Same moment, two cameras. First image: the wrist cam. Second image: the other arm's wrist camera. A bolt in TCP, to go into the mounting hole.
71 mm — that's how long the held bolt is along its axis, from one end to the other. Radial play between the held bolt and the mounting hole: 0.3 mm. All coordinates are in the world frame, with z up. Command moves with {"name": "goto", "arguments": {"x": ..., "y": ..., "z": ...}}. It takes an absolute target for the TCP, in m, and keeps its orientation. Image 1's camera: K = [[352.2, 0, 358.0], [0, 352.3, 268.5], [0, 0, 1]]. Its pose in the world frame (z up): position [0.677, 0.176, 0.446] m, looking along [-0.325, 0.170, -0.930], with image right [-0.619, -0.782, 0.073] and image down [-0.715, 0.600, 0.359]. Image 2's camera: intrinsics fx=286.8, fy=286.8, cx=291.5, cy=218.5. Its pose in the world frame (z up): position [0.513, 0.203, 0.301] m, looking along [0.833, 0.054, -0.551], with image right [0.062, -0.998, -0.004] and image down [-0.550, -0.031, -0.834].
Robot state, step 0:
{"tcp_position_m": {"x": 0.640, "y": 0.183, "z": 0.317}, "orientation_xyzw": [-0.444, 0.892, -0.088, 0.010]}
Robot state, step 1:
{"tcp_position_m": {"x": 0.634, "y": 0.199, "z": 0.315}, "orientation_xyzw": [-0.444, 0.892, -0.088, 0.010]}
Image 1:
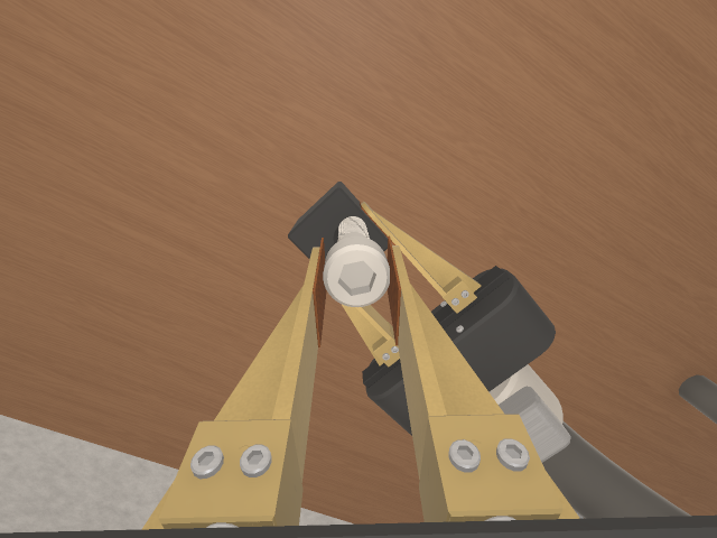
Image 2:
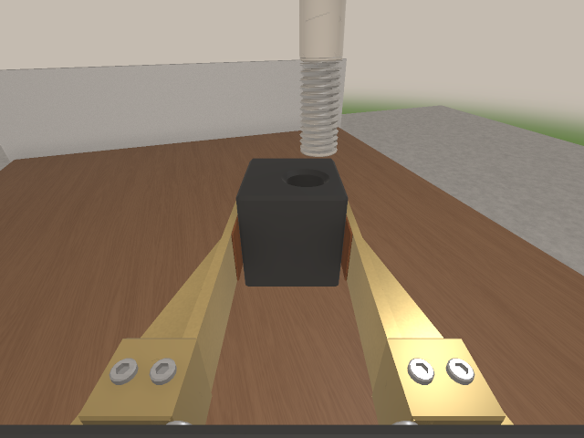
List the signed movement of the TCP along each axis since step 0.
{"x": -0.006, "y": 0.016, "z": -0.002}
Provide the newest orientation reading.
[-0.444, 0.892, -0.088, 0.010]
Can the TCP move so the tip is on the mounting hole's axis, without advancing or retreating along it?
{"name": "goto", "arguments": {"x": 0.629, "y": 0.204, "z": 0.315}}
